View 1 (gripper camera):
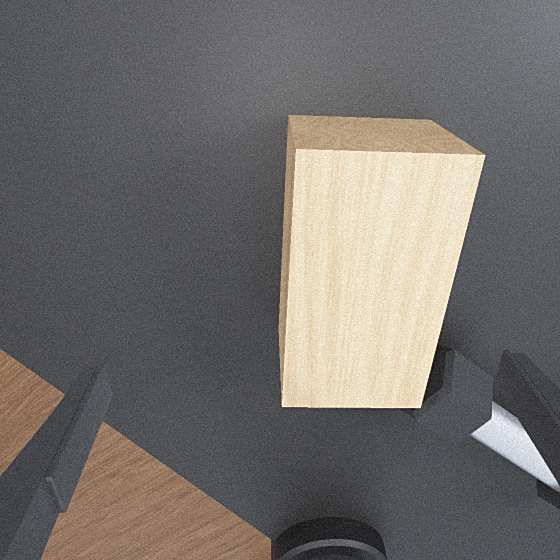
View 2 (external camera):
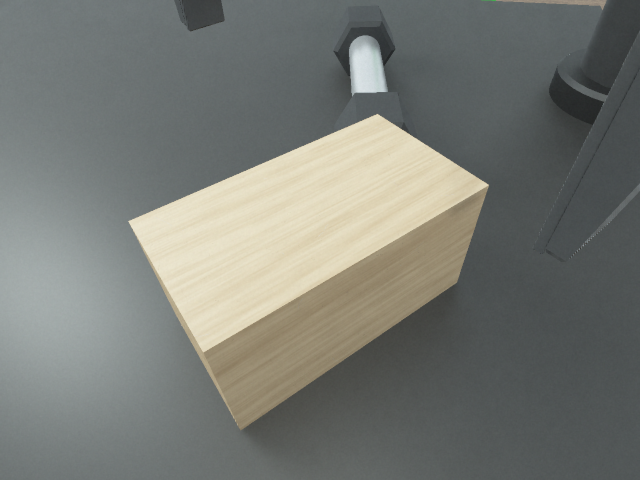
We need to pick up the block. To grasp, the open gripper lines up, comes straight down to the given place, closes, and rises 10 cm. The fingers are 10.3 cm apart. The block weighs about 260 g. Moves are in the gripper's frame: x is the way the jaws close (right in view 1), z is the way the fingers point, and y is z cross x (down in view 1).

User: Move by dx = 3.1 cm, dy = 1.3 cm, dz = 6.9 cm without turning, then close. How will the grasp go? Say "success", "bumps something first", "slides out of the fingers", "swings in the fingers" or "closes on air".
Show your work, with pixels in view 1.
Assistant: Open fingertips: (241, 284) and (492, 276)
Their height above the table: 5.0 cm
Way in: clear.
The fingers overlap it by 1.0 cm from their tips.
Width at the pads: 6.3 cm
Once gripped, the pads press on it head-on.
Weight: about 260 g
Center of mass: (355, 264), 0.3 cm horizontally from the middle of where it's gripped
The pads can hold that.
Answer: success
